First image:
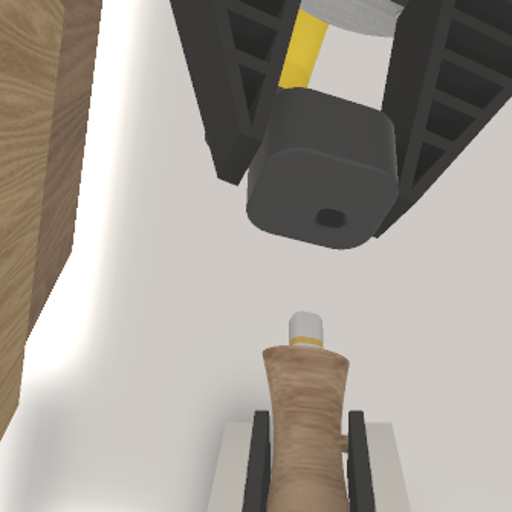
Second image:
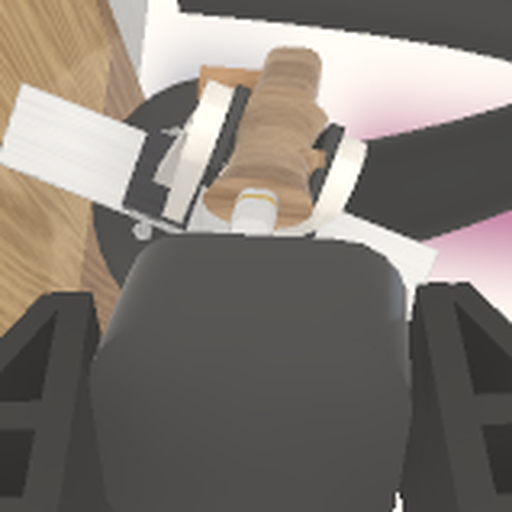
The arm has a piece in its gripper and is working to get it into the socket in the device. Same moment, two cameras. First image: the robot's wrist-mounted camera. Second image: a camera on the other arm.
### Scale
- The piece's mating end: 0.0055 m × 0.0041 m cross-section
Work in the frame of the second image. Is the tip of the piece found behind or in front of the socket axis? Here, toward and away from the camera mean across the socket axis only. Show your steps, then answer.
The second image: tip at (250, 232), socket at (298, 317)
The first image: tip at (305, 318), socket at (331, 219)
Let g be the gap along the axis, d the offset away from the second image's camera, and s the offset to the right in the second image
s ≈ -6.8 mm
In the second image it looks 9.8 mm out along the axis: 0.53 g - 0.84 d - 0.06 s = 9.8
In the first image it looks 16.0 mm out along the axis: 0.74 g - 0.65 d + 0.18 s = 16.0
Solving: g = 30.2 mm, d = 7.9 mm
=> Behind
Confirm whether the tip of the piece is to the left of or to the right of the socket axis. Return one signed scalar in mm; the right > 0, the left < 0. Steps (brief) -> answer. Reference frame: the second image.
Tip at (250, 232), socket at (298, 317)
Gap along the axis ≈ 29.8 mm
Pushed straight in, it lands at (218, 369)
Its miss has a component of 69.5 px to the left
Scale that way ≈ 10.18 px/mm
Offset = 69.5 / 10.18 = 6.8 mm
=> -6.8
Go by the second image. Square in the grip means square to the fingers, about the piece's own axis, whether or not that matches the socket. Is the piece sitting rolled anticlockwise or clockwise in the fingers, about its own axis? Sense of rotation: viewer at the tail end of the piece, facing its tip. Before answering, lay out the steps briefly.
Across its tip, its midline runs from (231, 230) to (268, 234)
Square in the fingers, that would run from (232, 225) to (267, 239)
So it's rolled about 18° clockwise
=> Clockwise
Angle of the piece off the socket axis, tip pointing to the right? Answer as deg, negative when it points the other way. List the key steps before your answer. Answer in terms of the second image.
Tip at (250, 232)
50 mm back along its center line: (287, 92)
If it were straight, that would be at (282, 92)
The difference has a component of 5.2 px to the right
At about 5.99 px/mm, that's 5.2 / 5.99 = 0.9 mm
Its tail end leans asin(0.9 / 50) = 1° that way, so its tip points to the left
=> -1
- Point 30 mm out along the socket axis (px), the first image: (333, 348)
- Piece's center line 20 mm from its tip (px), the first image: (307, 424)
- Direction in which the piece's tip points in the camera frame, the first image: [-0.02, -0.88, 0.47]
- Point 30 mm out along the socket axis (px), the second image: (315, 182)
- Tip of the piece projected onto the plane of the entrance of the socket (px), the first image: (306, 185)
